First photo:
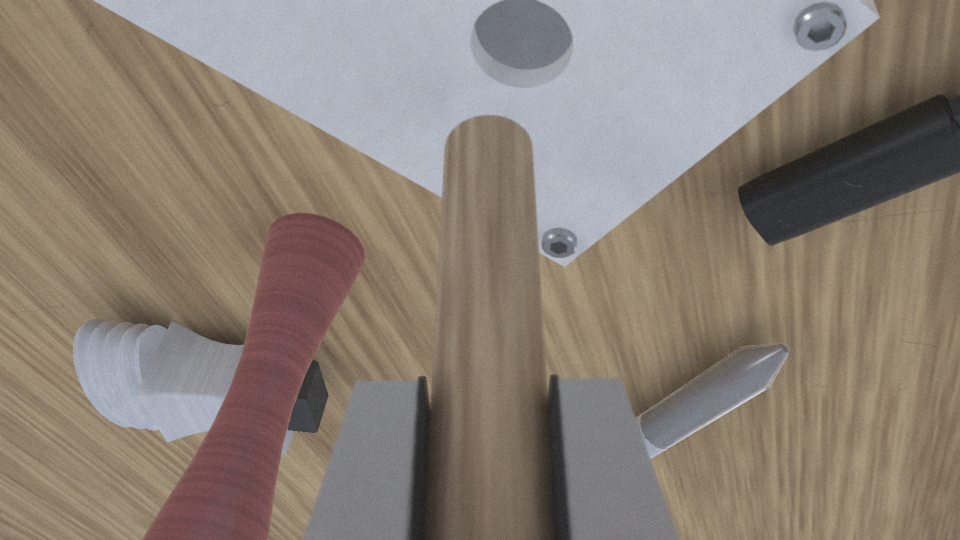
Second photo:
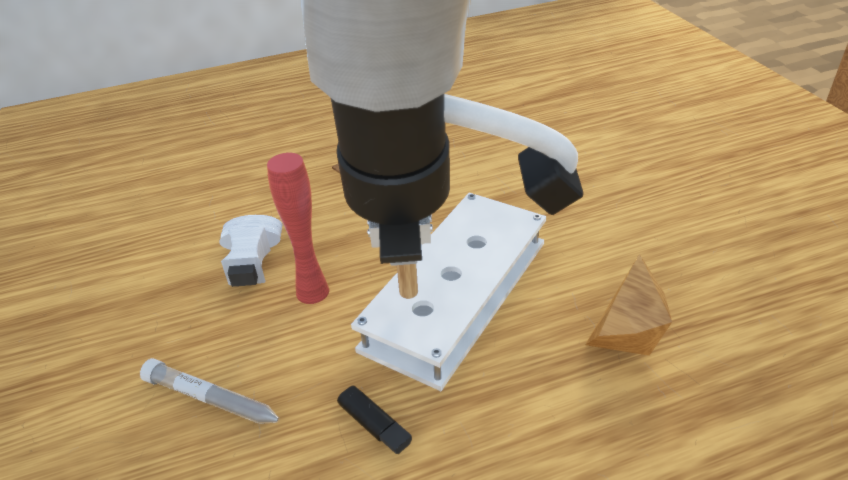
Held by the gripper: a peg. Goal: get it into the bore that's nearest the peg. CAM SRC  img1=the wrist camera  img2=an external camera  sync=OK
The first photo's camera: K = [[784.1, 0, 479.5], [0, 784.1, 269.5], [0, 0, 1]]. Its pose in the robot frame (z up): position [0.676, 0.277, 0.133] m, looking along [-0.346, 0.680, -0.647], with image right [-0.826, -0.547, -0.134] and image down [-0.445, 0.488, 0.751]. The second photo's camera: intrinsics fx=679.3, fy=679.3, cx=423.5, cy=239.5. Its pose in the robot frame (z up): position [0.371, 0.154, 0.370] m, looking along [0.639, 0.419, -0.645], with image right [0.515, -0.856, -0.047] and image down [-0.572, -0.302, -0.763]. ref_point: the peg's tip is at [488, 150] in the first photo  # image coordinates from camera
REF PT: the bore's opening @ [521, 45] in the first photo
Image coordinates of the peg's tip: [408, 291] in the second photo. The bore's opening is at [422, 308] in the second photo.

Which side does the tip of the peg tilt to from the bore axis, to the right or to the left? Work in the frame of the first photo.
left
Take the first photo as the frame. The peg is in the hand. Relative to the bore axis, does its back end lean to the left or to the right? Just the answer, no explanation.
right
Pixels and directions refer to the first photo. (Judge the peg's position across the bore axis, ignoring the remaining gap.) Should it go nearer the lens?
Yes
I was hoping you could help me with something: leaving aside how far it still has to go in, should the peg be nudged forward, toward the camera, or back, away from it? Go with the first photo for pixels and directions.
forward
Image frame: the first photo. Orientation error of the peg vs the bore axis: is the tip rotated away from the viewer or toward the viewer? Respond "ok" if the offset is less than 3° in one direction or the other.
ok
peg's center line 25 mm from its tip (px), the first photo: [489, 278]
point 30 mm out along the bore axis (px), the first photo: [497, 179]
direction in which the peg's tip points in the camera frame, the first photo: [0.01, -0.75, 0.66]
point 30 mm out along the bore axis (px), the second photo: [420, 276]
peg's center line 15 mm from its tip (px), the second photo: [407, 277]
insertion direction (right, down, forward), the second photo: [0.05, 0.76, 0.65]
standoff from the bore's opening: 14.3 mm
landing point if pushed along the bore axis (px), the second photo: [409, 306]
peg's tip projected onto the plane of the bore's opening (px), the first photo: [500, 92]
